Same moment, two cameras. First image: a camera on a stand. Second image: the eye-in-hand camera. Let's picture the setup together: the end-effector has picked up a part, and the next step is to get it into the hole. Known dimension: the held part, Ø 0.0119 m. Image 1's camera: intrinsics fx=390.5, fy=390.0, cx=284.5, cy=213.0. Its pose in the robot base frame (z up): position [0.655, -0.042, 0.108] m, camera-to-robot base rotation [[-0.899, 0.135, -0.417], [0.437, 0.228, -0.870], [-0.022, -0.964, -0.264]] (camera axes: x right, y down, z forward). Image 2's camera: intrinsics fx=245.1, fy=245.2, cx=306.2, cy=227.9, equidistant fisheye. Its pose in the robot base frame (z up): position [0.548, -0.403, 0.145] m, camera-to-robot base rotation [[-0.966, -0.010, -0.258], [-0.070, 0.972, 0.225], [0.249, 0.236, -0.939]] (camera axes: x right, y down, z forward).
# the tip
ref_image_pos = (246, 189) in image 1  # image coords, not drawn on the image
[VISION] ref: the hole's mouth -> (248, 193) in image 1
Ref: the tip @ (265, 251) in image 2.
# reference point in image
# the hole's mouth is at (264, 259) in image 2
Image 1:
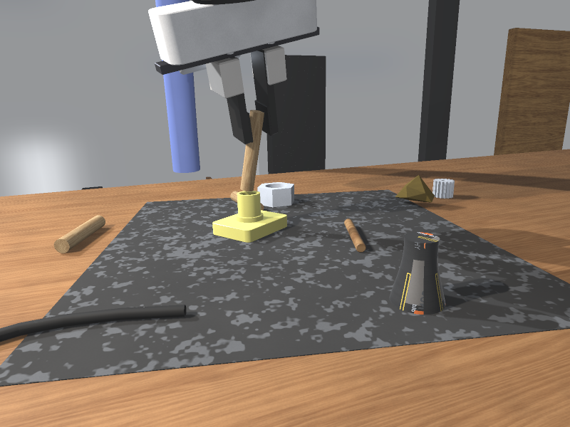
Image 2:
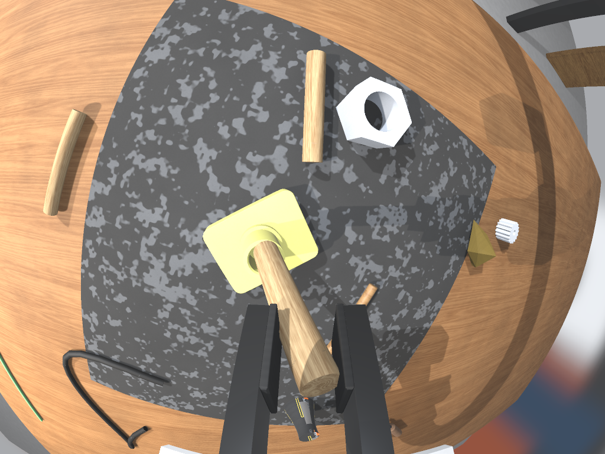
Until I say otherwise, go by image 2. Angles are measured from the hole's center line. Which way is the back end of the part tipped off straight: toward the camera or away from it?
The back end is tipped away from the camera.
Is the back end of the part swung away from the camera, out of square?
Yes
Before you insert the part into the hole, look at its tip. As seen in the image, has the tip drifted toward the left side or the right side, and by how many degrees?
The left side, 3 degrees
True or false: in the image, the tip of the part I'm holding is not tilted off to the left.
False
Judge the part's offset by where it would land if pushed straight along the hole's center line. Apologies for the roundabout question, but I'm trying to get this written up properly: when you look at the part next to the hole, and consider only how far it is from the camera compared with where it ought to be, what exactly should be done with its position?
Move it farther from the camera
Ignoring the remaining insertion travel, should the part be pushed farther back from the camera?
Yes.
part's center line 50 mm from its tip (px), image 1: (254, 134)
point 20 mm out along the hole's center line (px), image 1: (247, 170)
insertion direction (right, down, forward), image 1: [0.02, 0.96, 0.26]
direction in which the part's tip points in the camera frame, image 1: [-0.16, 0.91, 0.39]
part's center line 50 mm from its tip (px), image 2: (298, 334)
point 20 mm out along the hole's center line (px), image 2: (268, 277)
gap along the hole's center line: 2.6 mm
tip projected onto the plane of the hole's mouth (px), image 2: (265, 250)
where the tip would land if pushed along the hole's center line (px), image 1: (247, 191)
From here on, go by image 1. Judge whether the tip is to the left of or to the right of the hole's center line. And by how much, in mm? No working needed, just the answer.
left, 1.3 mm
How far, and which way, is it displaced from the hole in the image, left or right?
1.3 mm left
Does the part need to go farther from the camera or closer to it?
Closer to the camera, by 4.9 mm.
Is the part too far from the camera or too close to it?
Too far from the camera, by 4.9 mm.
